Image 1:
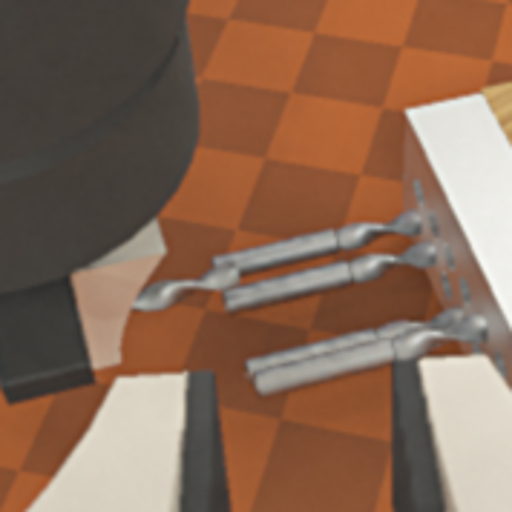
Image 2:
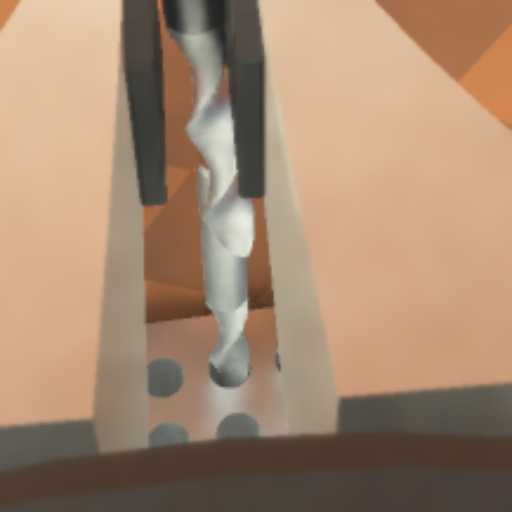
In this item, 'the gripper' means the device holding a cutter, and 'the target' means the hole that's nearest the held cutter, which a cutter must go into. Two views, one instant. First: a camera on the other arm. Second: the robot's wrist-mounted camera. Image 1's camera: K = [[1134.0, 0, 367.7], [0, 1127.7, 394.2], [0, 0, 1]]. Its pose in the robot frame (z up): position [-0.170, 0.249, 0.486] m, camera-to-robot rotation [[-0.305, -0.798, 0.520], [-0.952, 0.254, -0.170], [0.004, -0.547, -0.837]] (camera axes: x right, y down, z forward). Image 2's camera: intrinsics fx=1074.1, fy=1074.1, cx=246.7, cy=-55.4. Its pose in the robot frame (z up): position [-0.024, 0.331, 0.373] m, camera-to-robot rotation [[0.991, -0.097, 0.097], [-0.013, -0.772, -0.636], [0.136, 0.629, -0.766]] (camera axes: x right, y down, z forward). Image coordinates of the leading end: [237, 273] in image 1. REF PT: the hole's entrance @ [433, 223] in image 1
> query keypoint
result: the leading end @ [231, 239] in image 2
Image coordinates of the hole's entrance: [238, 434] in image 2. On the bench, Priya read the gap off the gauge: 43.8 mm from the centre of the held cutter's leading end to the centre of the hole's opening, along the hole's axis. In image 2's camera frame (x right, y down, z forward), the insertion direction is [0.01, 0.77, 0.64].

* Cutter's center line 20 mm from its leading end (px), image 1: [144, 301]
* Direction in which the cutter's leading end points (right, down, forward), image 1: [0.93, -0.31, 0.21]
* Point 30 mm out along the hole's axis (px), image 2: [233, 314]
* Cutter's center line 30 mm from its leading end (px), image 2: [202, 53]
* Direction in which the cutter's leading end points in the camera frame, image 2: [0.09, 0.76, 0.64]
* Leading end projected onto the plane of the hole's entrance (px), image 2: [238, 427]
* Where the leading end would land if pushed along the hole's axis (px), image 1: [433, 226]

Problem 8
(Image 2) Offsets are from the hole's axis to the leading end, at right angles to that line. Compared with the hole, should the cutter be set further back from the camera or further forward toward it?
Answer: Further forward

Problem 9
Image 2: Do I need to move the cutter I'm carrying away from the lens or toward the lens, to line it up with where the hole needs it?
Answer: I need to move it toward the lens.

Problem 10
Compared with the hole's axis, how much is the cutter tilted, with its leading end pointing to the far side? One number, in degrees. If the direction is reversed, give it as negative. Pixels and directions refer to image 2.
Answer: 0

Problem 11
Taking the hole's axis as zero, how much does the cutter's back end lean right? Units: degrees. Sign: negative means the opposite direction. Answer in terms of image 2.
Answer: -4

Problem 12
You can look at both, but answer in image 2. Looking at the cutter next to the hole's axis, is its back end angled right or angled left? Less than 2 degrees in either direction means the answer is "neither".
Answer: Left

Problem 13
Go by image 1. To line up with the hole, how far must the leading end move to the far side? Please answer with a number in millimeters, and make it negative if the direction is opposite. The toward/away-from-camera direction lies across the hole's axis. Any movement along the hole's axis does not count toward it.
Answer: -0.8

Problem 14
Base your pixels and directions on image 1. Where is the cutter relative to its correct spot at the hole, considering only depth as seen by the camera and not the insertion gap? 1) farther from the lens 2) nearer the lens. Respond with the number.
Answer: 1
